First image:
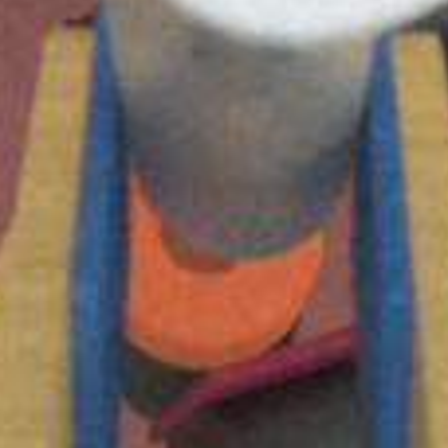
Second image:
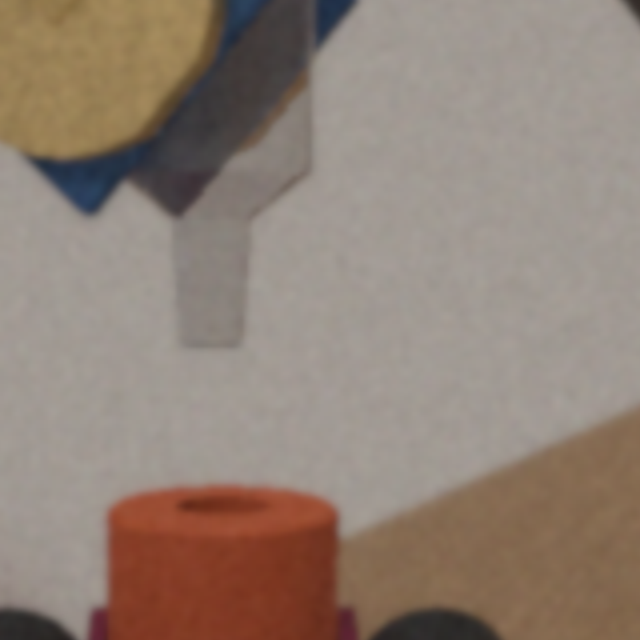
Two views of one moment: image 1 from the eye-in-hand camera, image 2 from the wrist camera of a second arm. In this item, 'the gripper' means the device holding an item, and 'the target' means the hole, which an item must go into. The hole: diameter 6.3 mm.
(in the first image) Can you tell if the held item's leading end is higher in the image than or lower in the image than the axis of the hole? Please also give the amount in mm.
0 mm
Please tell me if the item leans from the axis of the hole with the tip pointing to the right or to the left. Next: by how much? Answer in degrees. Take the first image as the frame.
Right, 2°
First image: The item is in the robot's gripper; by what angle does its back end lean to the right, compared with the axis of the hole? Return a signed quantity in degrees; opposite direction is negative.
-2
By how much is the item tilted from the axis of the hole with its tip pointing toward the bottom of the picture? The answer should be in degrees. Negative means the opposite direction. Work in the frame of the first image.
0
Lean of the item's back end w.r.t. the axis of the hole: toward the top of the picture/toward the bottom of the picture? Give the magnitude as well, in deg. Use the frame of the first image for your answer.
0°
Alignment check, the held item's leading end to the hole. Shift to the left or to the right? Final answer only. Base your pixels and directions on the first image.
Left
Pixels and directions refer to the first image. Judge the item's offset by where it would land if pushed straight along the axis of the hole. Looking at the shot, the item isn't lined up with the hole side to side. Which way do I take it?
Left
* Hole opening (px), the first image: (206,227)
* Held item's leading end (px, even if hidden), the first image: (241,192)
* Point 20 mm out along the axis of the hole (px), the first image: (214,156)
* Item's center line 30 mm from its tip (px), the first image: (241,65)
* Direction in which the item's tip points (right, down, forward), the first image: [0.05, 0.40, 0.91]
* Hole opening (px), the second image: (222,505)
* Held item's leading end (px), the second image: (210,345)
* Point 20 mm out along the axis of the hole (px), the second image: (222,202)
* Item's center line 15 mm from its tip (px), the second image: (211,110)
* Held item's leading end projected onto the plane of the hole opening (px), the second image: (211,510)
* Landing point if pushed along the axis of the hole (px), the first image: (234,229)
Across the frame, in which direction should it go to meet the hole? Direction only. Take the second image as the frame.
right
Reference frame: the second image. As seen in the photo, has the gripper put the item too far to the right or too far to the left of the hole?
It has put it too far to the left.
